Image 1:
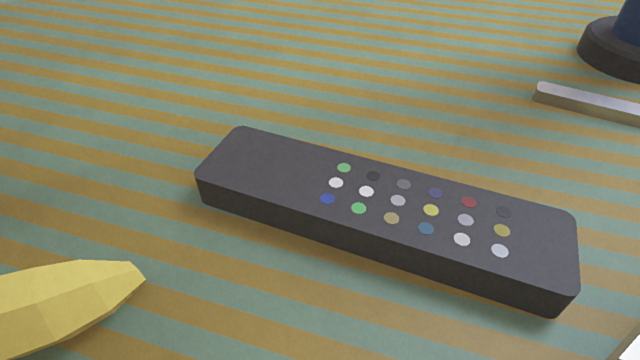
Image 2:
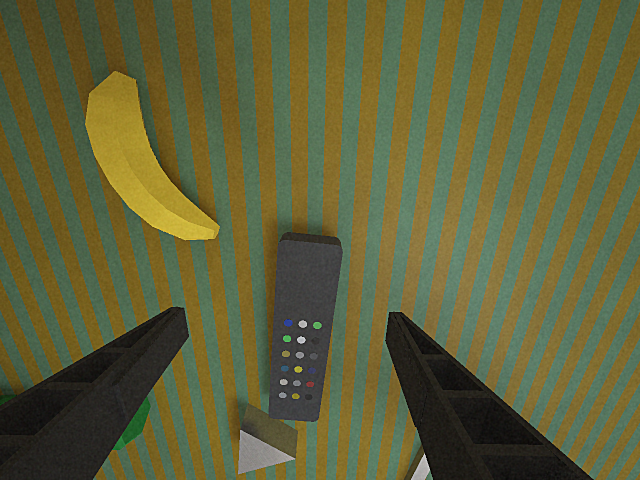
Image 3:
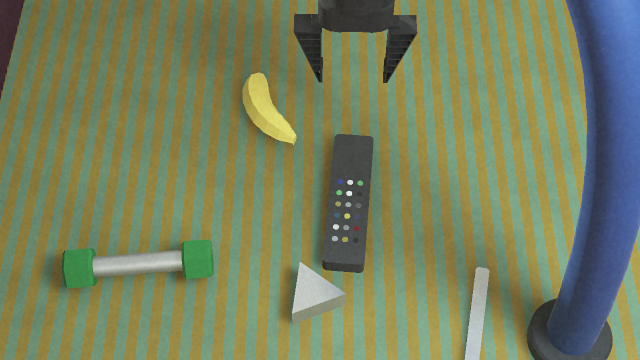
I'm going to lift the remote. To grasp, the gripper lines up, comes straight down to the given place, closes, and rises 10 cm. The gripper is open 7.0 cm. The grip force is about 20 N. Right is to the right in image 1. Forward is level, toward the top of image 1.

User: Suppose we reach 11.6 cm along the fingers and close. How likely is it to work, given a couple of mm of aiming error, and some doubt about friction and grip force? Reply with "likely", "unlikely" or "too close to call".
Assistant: unlikely
